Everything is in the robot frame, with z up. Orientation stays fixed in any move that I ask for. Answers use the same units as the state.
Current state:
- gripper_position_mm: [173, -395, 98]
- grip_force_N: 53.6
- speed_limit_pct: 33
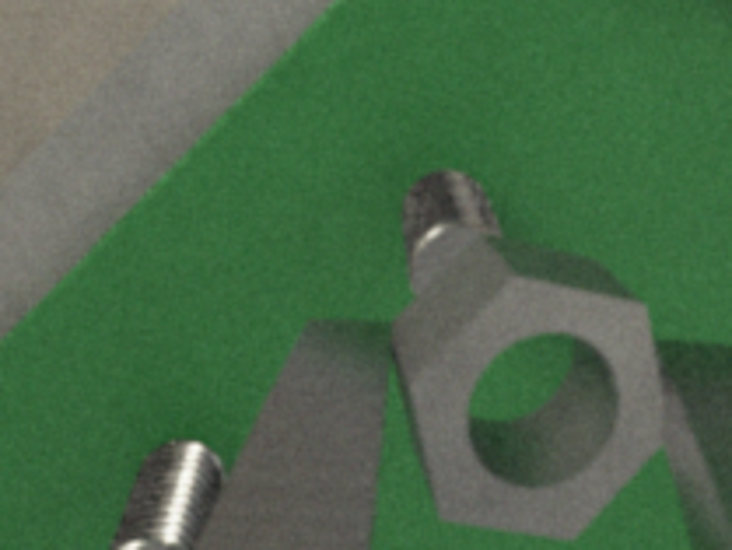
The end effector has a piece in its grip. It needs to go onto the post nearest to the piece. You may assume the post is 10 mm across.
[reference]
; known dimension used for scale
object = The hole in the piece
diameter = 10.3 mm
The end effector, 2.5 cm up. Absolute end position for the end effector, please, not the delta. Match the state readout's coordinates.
[173, -395, 123]
